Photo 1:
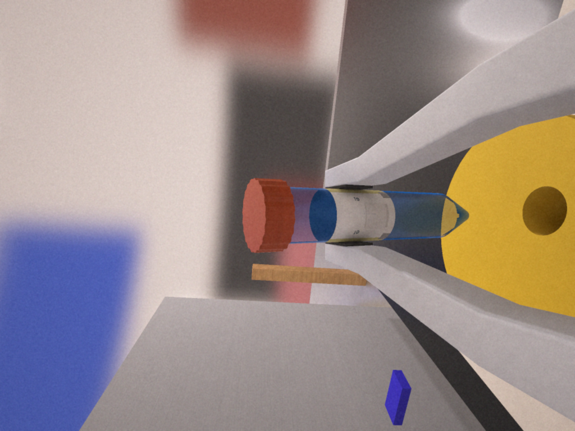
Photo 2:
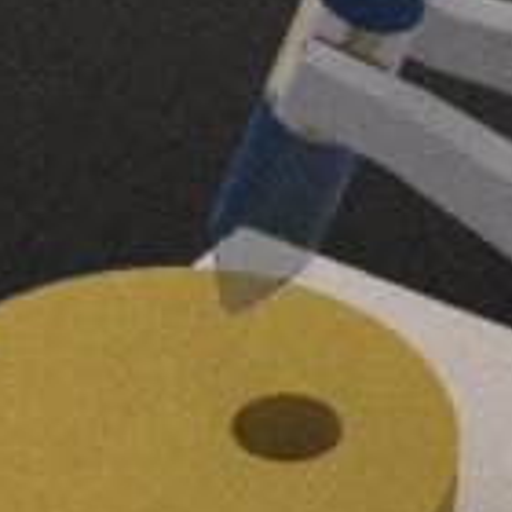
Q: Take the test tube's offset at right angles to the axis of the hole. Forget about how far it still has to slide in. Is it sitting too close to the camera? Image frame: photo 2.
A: Yes

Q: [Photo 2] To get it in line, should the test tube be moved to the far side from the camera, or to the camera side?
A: To the far side from the camera, 1 mm.

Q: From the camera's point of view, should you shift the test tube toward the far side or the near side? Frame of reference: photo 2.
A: The far side

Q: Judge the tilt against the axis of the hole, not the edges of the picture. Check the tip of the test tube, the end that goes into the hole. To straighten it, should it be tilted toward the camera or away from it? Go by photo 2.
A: Toward the camera

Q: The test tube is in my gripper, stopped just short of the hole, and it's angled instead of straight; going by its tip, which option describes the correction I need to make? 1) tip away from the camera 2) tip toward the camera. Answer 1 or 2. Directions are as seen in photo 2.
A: 2

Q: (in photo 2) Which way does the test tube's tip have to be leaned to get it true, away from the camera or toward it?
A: Toward

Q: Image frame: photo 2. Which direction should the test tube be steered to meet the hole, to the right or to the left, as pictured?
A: It should be steered to the right.

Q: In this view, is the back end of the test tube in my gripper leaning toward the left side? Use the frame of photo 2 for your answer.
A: No

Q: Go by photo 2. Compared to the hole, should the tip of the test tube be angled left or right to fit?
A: Right.

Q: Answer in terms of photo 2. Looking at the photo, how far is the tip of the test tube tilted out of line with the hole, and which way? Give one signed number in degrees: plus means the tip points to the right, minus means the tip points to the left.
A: -17°
